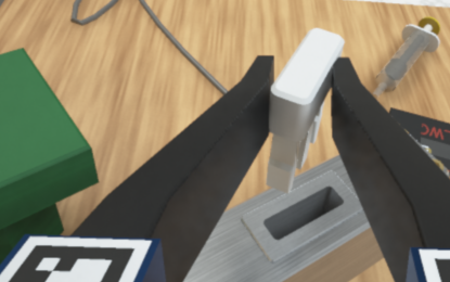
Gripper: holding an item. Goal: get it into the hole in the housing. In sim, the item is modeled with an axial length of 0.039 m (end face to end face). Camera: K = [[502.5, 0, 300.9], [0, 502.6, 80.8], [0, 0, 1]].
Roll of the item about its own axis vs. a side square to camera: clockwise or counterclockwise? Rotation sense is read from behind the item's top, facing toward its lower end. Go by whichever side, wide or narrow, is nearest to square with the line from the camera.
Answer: clockwise
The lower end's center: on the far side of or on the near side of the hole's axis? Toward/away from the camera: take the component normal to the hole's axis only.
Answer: far side
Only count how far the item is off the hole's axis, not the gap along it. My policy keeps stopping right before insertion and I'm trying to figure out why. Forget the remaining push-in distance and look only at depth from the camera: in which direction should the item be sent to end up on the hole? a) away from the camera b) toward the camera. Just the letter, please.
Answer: b
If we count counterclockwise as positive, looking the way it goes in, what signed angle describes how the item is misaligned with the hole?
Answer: 33°
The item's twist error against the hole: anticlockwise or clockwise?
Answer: The twist error is anticlockwise.
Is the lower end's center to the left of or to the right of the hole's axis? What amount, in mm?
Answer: 7.0 mm left
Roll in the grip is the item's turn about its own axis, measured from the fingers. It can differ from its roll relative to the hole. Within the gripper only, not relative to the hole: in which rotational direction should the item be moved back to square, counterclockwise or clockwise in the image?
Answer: Counterclockwise
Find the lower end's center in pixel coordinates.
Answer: (292,160)
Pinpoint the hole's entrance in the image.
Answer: (304,211)
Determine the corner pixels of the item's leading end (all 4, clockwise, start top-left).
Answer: (295,130), (316,138), (288,194), (265,184)
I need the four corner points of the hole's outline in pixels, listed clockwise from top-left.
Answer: (261,221), (330,184), (345,202), (276,241)
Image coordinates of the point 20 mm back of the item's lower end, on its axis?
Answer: (300,113)
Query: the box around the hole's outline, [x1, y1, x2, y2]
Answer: [261, 184, 345, 241]
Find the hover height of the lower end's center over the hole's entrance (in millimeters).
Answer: 17.5
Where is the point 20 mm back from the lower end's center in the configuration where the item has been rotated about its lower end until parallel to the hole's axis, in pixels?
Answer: (300,113)
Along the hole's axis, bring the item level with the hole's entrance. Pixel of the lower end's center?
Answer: (285,195)
